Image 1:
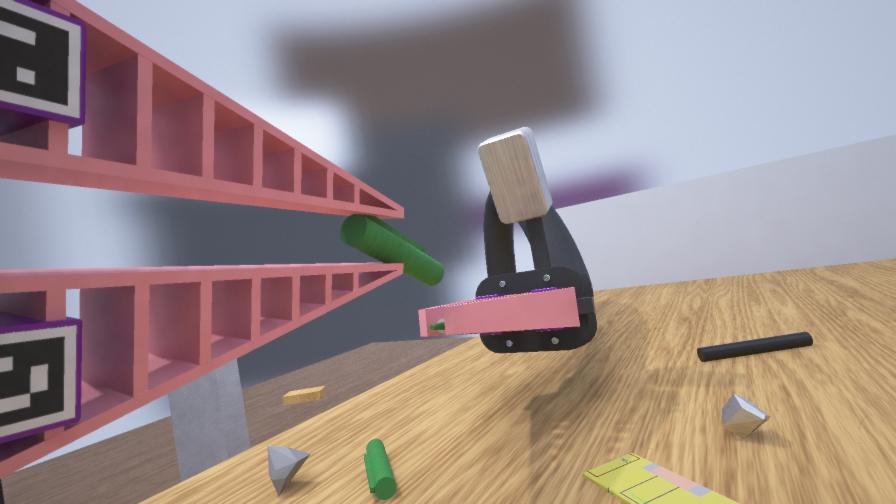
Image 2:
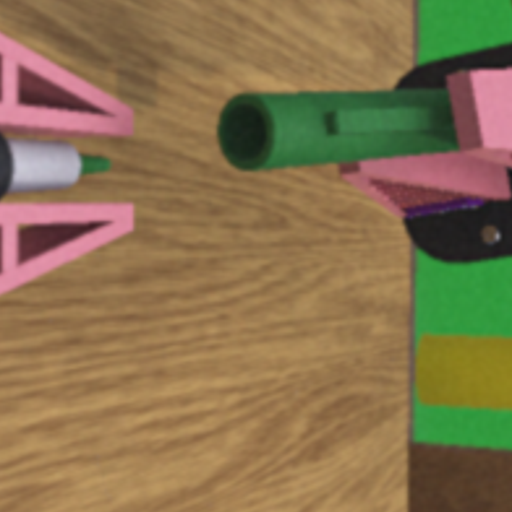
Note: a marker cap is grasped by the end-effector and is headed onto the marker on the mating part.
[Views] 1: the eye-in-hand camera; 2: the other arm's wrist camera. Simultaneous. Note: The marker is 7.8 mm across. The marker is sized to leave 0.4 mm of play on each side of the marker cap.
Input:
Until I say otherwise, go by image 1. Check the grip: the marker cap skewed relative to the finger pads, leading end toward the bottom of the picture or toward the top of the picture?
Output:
down

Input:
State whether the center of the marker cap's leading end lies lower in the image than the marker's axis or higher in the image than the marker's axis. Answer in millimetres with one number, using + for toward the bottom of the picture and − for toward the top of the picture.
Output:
-24.4

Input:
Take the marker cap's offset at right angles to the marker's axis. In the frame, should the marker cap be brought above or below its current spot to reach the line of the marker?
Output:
Below

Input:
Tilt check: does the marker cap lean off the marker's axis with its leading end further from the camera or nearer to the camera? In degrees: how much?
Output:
2° further

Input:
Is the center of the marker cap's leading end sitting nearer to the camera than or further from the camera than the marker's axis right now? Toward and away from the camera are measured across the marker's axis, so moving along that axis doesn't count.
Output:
nearer

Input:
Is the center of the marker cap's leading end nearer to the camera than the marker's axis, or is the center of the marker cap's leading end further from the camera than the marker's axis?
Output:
nearer

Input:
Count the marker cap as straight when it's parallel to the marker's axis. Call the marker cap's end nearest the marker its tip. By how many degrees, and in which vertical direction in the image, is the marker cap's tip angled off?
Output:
13° down

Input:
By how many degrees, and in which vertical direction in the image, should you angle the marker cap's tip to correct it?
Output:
13° up
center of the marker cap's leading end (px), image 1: x=433, y=273
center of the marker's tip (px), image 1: x=431, y=327
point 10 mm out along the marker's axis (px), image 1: x=420, y=329
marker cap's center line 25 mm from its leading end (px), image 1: x=404, y=257
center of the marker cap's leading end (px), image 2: x=244, y=132
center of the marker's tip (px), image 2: x=104, y=164
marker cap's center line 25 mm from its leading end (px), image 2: x=348, y=126
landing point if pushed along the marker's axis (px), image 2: x=239, y=132
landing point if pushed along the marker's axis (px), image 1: x=434, y=273
